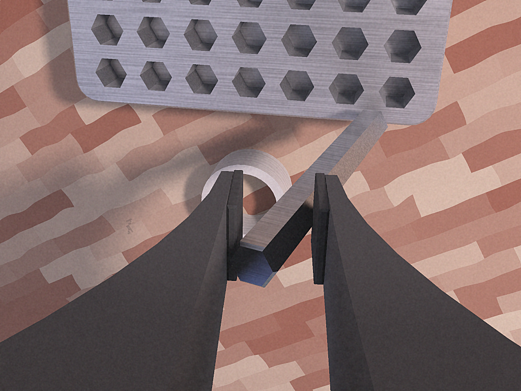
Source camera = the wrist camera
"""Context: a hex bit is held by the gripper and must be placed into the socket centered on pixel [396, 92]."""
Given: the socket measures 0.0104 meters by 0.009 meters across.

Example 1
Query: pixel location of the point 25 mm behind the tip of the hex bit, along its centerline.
(345, 154)
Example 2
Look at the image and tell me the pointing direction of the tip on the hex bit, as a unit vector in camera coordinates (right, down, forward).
[0.42, -0.41, 0.81]
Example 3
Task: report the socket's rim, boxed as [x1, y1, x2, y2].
[379, 76, 414, 108]
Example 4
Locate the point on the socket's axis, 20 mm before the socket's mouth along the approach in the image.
(398, 114)
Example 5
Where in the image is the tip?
(371, 123)
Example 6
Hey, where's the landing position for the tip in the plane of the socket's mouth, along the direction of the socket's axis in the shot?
(372, 115)
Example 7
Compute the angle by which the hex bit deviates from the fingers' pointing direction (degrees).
22.1
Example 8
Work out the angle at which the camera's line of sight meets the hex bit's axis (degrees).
23.4
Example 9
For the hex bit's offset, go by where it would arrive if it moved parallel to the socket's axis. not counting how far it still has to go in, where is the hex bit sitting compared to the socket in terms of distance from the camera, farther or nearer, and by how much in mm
farther, 7 mm
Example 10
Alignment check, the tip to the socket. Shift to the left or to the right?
right
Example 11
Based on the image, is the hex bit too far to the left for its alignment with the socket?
Yes
